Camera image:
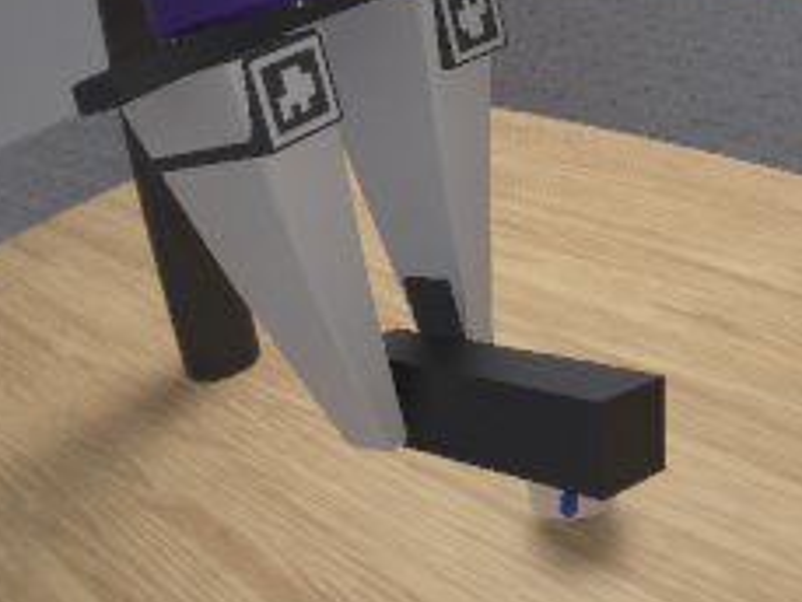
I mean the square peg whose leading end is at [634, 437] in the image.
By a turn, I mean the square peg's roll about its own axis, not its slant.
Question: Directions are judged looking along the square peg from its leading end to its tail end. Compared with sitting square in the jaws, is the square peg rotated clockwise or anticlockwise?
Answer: Clockwise

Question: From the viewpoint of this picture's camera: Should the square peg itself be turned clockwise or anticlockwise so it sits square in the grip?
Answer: Anticlockwise
